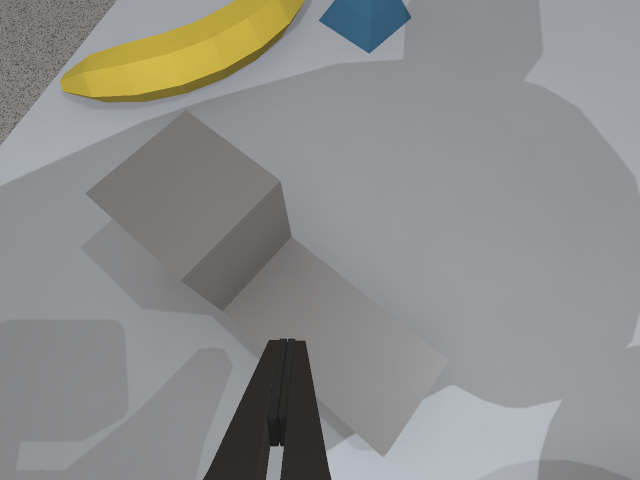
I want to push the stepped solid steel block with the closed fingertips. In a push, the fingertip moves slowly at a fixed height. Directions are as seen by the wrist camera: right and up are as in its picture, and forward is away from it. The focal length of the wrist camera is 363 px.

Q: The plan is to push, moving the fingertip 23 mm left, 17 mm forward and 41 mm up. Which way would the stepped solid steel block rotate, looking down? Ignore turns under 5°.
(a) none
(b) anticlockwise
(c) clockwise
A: a
